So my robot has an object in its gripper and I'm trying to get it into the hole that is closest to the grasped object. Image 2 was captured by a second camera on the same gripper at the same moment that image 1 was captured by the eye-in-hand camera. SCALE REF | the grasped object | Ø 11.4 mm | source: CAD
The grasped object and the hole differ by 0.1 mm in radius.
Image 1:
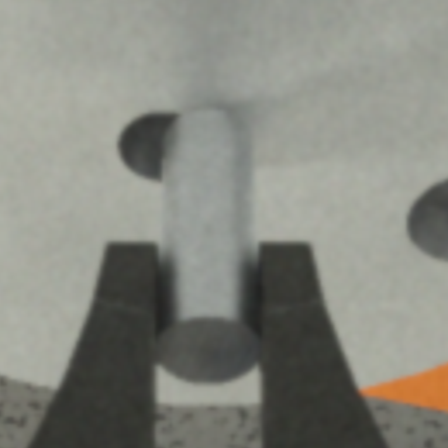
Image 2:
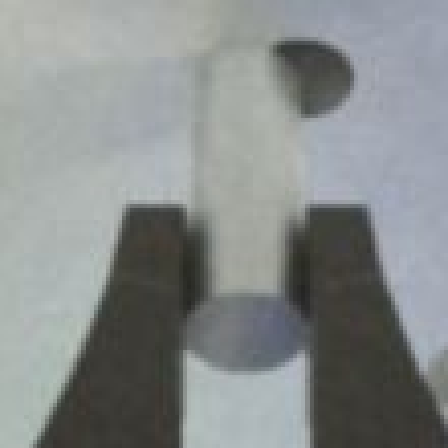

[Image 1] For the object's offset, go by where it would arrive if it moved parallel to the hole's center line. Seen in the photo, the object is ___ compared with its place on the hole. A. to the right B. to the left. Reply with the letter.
A
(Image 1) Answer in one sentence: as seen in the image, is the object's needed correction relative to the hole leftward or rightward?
Its needed correction is leftward.
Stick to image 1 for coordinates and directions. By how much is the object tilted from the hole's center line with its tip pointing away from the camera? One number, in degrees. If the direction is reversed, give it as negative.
-2
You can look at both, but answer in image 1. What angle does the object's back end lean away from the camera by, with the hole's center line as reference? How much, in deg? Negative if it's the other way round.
2
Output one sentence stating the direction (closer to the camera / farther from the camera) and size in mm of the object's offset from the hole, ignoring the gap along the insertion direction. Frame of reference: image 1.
The object is 1 mm closer to the camera.
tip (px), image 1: (208, 143)
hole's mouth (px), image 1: (163, 147)
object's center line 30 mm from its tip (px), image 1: (208, 323)
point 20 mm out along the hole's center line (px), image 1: (158, 257)
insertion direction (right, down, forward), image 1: [0.00, -0.67, 0.75]
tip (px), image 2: (246, 88)
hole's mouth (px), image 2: (300, 80)
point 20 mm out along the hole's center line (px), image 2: (305, 217)
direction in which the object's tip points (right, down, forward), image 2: [0.00, -0.69, 0.73]
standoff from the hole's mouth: 0 mm
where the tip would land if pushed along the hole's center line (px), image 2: (246, 86)
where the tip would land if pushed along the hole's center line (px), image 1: (208, 142)
